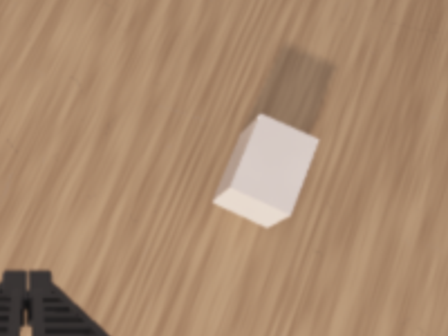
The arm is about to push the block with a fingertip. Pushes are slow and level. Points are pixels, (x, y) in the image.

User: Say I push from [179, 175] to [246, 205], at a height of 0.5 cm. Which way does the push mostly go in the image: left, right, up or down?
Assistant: right

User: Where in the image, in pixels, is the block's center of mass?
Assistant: [263, 171]

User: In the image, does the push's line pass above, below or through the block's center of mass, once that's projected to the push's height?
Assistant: Below it

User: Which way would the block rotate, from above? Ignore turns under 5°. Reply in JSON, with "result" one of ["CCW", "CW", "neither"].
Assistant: {"result": "CCW"}
